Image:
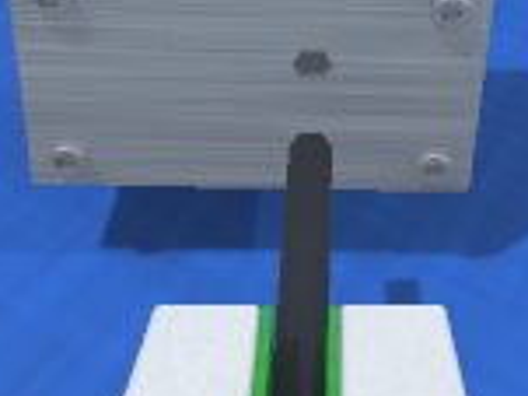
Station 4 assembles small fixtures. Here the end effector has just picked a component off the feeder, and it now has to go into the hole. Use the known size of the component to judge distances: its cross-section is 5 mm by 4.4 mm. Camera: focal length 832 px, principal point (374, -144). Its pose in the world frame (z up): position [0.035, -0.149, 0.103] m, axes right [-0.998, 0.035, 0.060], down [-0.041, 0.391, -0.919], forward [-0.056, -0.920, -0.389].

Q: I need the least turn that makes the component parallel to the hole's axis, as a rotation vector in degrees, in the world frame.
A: [5, 0, 0]
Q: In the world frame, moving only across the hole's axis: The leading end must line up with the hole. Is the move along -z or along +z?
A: +z
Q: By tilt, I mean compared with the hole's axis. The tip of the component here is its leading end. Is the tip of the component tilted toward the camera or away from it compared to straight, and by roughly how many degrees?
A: Toward the camera, 5°
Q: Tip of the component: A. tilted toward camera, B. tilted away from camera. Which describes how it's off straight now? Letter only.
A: A
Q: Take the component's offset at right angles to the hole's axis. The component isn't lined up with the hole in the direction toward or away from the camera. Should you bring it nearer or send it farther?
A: Nearer
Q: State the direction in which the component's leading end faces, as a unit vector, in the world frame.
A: [0.00, -1.00, 0.09]
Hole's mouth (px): (312, 65)
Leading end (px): (310, 144)
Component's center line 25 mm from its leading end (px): (300, 356)
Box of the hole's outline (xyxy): [292, 49, 332, 80]
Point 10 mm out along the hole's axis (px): (309, 119)
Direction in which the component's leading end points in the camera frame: [-0.03, -0.47, 0.88]
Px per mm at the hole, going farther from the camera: 6.5
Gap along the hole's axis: 9.2 mm
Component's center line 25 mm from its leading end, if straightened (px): (300, 341)
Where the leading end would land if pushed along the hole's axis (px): (313, 93)
